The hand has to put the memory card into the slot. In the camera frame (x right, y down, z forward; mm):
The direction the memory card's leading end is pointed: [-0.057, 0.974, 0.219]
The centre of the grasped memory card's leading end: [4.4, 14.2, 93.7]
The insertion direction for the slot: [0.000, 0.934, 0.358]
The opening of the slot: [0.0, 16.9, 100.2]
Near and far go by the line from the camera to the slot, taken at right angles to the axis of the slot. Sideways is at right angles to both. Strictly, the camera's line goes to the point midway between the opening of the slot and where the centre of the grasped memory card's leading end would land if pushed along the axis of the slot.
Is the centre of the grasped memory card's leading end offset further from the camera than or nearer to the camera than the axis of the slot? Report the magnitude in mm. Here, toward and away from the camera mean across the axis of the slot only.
5.0 mm nearer
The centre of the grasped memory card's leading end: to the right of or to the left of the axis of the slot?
Right
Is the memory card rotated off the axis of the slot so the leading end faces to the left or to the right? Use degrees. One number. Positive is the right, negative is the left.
-3
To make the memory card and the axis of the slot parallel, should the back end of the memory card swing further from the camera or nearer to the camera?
Nearer
